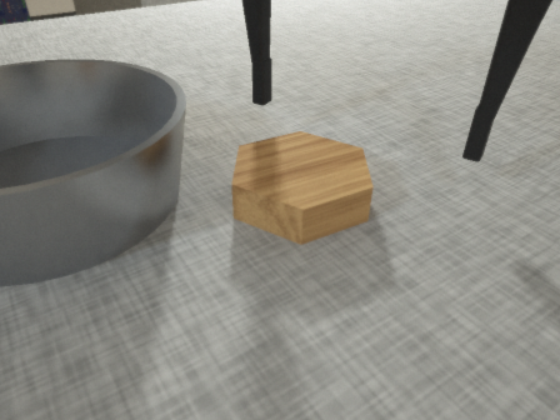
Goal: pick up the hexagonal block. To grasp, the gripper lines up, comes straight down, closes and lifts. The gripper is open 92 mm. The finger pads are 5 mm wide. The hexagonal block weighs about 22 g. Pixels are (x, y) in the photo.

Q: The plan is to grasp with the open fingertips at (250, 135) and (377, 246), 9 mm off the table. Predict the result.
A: It's held firmly, and lifts cleanly.
